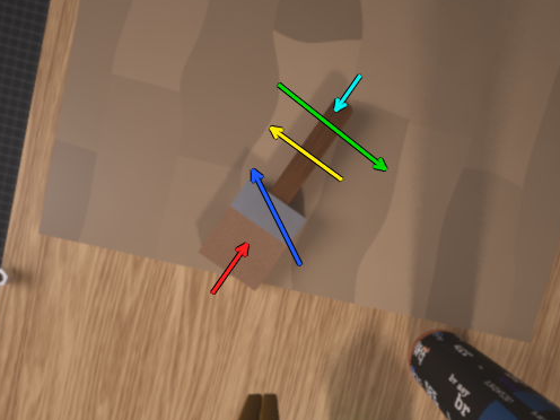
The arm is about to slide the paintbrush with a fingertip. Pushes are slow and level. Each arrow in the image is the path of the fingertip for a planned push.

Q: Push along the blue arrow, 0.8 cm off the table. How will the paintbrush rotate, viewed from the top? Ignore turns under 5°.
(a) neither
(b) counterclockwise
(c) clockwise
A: c
